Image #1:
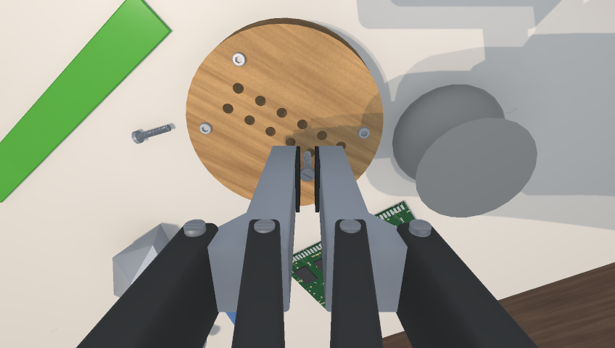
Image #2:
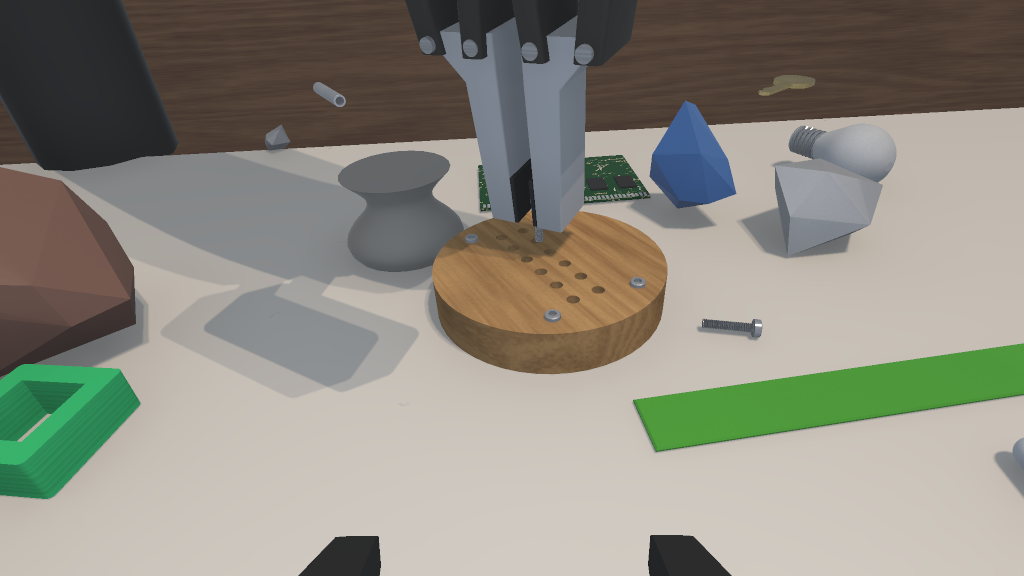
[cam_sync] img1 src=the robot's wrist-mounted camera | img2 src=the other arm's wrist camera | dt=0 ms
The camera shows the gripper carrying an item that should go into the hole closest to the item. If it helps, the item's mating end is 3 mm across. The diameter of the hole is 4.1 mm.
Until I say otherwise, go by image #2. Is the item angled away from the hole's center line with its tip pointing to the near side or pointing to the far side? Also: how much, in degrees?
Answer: 0 deg
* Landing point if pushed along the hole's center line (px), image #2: (539, 240)
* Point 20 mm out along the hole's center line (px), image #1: (310, 178)
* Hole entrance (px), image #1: (309, 152)
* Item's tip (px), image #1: (307, 153)
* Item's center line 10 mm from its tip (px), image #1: (307, 166)
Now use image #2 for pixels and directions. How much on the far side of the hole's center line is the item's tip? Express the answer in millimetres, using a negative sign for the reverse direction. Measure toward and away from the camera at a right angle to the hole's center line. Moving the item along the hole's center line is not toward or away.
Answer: 0
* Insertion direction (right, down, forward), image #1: [0.00, -0.54, 0.84]
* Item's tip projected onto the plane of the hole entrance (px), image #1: (307, 153)
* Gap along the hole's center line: 0 mm
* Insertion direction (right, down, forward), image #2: [0.05, 0.83, 0.55]
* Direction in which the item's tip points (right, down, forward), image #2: [0.05, 0.83, 0.55]
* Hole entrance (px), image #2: (536, 240)
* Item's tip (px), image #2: (539, 240)
